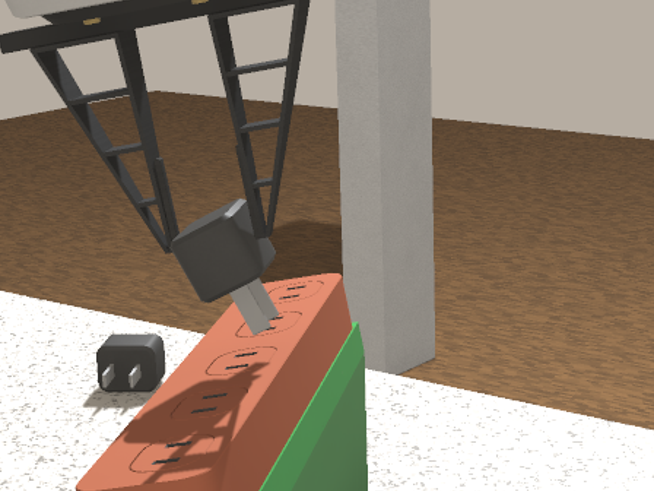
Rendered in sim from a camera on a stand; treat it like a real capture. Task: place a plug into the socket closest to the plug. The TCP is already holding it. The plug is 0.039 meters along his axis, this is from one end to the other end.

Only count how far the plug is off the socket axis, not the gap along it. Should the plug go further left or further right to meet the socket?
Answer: left

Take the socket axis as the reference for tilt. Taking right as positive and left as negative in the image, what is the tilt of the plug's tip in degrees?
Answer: 17°

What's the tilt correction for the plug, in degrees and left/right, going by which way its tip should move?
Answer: 17° left

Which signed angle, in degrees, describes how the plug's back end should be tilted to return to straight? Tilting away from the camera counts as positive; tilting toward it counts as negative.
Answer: -4°

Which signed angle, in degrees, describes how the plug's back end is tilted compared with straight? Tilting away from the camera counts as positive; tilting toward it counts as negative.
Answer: +4°

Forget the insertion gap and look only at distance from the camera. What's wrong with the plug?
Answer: Too close to the camera.

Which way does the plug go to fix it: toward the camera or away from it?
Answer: Away from the camera, 3 mm.
